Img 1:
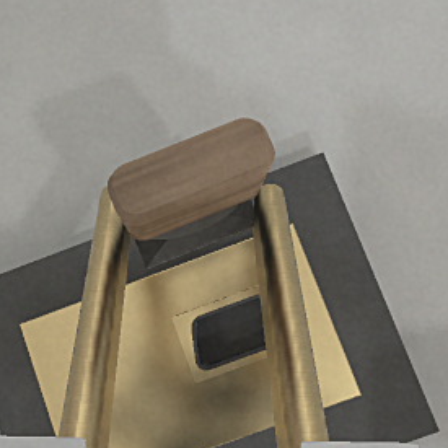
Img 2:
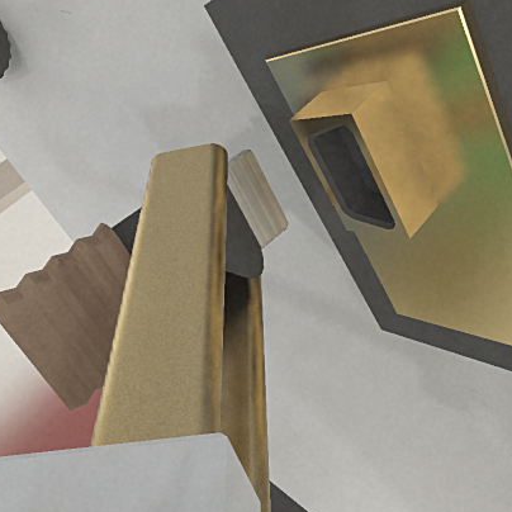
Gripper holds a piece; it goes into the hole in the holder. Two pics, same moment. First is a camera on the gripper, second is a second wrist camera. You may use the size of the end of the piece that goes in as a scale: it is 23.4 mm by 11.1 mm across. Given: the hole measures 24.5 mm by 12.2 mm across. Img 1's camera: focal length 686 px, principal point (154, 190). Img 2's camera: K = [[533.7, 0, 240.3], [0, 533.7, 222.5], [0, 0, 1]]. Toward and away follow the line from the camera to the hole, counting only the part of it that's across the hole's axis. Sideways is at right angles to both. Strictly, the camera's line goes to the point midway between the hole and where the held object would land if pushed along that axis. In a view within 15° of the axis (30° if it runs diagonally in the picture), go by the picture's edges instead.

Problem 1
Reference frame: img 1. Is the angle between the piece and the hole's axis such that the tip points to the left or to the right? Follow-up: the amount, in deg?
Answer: left, 3°

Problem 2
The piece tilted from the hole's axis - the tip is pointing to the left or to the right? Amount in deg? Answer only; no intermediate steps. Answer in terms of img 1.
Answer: left, 3°

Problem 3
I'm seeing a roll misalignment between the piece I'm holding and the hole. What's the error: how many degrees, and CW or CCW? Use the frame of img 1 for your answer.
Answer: 2° CCW

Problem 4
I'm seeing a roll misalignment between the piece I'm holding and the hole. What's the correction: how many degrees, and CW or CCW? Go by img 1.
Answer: 2° CW

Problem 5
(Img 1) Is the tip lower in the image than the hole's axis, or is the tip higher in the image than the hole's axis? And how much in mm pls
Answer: higher, 27.7 mm

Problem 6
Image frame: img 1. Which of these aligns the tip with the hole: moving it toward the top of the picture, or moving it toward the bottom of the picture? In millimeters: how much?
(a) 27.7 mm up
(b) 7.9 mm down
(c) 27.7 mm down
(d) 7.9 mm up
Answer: c

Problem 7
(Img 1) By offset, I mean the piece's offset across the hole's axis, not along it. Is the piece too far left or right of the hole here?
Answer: left

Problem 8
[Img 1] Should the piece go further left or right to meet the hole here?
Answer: right

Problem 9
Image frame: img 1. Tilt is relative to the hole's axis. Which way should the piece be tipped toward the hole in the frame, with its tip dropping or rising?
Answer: rising

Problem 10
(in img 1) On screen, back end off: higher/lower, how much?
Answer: Higher, 4°

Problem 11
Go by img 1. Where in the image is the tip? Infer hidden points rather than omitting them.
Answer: (191, 225)

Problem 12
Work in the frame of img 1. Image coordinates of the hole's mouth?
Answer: (237, 330)

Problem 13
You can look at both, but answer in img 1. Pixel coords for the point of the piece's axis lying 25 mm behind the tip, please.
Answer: (191, 208)

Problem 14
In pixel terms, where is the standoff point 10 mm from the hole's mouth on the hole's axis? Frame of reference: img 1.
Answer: (237, 333)

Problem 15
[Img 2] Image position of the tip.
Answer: (259, 187)

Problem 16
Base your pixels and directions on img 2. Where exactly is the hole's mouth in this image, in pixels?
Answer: (348, 179)

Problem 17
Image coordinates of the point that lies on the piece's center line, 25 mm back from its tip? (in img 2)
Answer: (183, 244)

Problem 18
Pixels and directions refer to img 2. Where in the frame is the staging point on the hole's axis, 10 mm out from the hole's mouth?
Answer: (319, 208)

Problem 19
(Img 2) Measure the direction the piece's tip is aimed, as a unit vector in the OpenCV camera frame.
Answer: [0.73, -0.56, 0.38]

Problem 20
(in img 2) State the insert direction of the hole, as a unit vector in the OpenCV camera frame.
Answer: [0.67, -0.63, 0.39]

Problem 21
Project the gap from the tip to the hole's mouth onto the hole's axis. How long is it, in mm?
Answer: 2.5 mm

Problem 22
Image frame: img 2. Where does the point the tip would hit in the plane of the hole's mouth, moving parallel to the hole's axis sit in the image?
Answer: (265, 181)

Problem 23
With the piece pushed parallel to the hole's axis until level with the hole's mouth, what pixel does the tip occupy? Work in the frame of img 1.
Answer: (191, 226)

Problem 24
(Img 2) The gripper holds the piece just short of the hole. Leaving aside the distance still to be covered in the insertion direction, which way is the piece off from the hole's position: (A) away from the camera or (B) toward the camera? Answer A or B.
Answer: A

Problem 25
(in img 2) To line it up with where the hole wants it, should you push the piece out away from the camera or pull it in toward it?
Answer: Pull in
